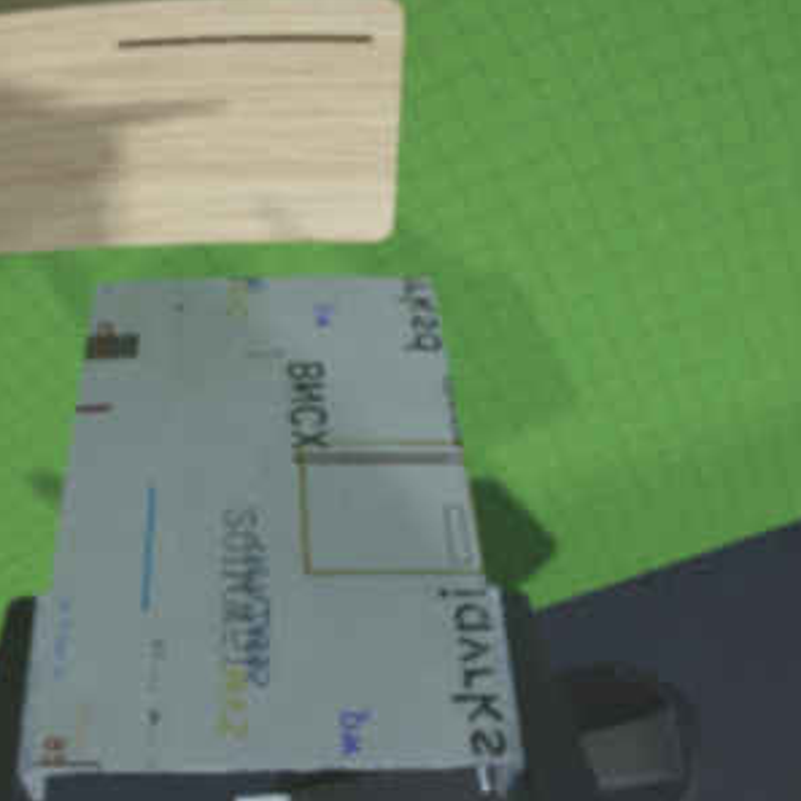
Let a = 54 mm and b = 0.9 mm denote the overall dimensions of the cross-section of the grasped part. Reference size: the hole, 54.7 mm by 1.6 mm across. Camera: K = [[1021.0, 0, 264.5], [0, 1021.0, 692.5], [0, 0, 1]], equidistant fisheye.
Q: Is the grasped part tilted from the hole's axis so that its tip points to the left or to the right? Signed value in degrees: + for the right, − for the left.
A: -2
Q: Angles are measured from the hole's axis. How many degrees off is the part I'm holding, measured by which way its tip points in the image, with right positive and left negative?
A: -2°
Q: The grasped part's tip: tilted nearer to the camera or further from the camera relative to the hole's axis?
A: nearer
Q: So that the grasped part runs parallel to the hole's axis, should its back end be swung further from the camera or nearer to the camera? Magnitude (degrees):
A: nearer, 5 deg
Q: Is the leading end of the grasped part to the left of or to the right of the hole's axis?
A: right
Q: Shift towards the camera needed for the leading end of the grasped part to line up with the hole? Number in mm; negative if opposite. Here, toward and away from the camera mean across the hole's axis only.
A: +14.5
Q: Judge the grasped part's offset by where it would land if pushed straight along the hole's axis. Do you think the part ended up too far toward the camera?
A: No
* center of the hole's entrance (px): (243, 39)
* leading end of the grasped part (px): (263, 278)
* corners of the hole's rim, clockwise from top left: (119, 42), (368, 36), (368, 42), (120, 48)
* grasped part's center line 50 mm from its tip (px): (266, 514)
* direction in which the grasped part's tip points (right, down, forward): [-0.01, -0.87, 0.49]
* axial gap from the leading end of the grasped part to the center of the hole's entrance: 78.3 mm
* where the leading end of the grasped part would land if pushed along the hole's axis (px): (268, 99)
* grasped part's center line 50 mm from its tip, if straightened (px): (257, 490)
